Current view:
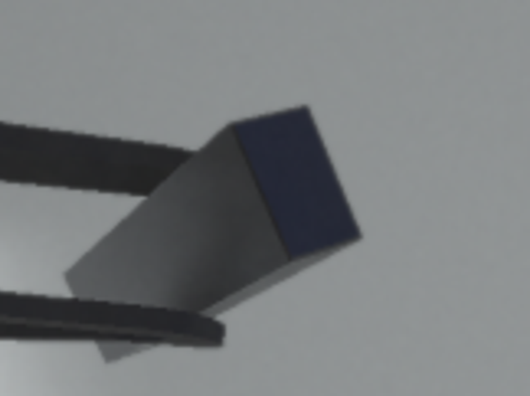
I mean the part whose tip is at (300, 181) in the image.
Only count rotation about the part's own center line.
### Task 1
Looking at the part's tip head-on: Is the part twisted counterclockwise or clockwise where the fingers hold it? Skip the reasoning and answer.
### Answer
counterclockwise

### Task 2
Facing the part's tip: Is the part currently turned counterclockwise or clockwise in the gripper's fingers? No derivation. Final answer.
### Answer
counterclockwise
